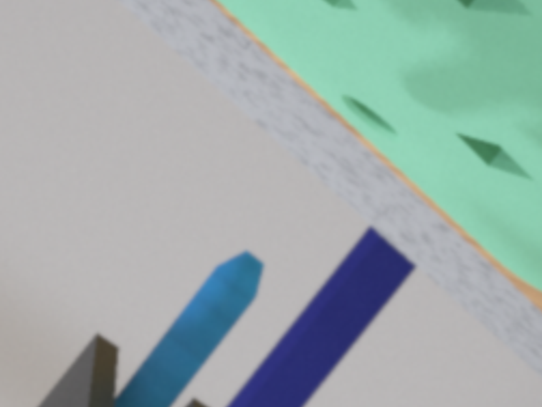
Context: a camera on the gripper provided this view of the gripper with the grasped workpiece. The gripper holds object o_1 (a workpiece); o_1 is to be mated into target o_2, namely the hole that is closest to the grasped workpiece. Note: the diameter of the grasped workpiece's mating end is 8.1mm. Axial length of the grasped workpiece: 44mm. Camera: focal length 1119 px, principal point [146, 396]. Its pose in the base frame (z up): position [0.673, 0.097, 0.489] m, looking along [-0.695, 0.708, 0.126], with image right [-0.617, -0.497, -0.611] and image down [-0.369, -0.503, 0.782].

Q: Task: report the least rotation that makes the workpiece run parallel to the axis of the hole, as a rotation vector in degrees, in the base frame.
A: [-1, 0, 0]

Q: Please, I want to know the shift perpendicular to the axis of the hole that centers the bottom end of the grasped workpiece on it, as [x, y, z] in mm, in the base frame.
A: [-4.4, 3.1, 0.0]

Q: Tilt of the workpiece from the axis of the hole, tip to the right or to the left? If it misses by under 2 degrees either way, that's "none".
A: none

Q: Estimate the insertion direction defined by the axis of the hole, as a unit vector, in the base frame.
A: [0.00, 0.00, -1.00]

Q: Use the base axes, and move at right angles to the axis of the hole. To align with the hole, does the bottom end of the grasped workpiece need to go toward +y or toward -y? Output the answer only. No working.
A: +y

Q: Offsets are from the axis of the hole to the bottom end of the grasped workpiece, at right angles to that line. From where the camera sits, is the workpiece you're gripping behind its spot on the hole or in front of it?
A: In front

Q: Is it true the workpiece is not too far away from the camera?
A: Yes

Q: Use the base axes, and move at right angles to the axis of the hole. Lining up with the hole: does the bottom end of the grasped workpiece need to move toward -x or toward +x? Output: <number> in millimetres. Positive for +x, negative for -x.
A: -4

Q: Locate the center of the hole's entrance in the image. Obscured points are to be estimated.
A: [370, 118]

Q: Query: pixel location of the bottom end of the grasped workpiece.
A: [255, 257]

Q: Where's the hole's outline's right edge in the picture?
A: [396, 138]

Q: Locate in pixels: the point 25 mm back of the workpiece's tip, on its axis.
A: [159, 381]

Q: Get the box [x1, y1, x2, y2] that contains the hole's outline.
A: [345, 98, 396, 139]

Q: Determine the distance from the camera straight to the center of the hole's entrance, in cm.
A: 18.7 cm

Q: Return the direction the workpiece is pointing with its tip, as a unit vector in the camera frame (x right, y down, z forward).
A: [0.61, -0.79, -0.11]

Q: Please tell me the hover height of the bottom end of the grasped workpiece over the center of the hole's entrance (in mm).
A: 29 mm

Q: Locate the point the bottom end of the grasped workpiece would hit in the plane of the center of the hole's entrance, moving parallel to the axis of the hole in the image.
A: [370, 109]

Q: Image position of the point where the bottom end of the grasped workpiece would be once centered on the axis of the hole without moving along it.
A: [259, 261]
